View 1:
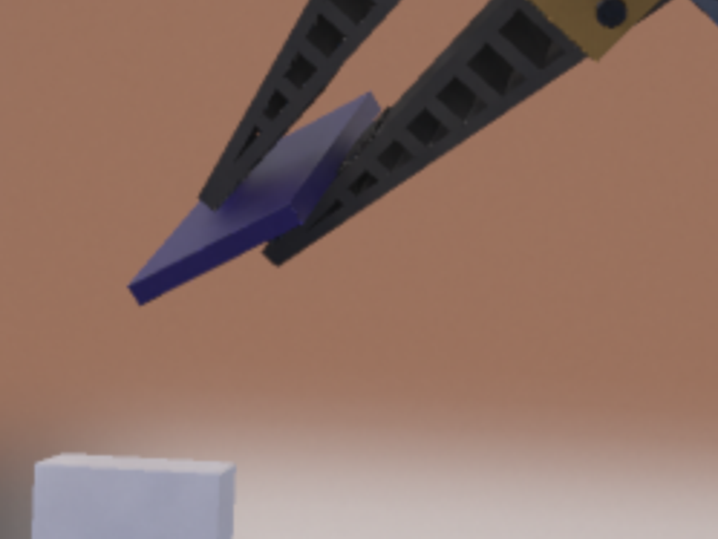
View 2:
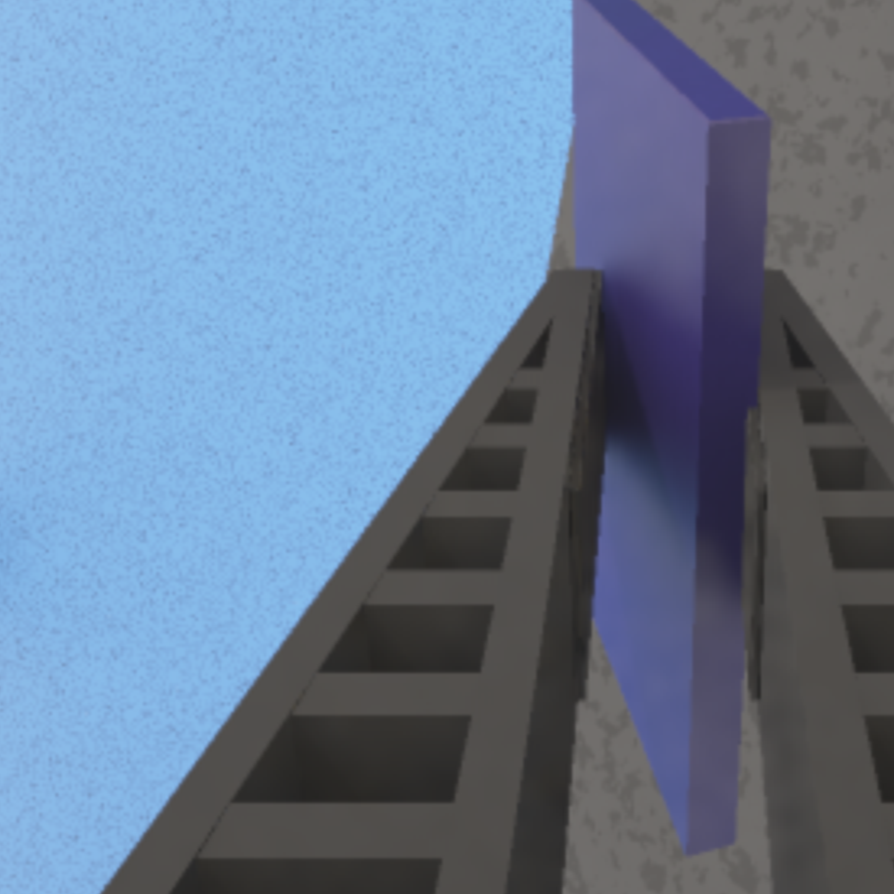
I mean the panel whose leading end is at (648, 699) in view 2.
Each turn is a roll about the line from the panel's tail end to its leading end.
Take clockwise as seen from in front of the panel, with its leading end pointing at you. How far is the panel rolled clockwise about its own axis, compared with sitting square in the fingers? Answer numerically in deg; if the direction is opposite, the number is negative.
18.2
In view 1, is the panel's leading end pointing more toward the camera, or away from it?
Toward
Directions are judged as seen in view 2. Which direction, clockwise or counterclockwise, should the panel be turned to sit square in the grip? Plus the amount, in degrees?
18.2° clockwise
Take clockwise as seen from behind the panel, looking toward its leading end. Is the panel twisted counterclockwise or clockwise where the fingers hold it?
Counterclockwise
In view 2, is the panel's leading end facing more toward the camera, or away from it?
Away
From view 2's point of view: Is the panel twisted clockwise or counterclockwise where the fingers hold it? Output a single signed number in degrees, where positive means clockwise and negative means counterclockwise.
-18.2
